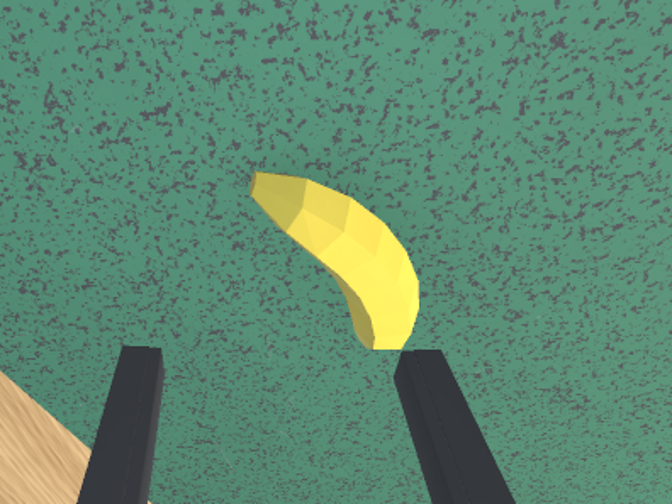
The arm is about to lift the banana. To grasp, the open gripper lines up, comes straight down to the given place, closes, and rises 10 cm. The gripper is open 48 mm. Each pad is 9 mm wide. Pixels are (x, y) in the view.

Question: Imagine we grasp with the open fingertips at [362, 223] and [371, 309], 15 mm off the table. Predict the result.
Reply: A finger hits the banana on the way in.
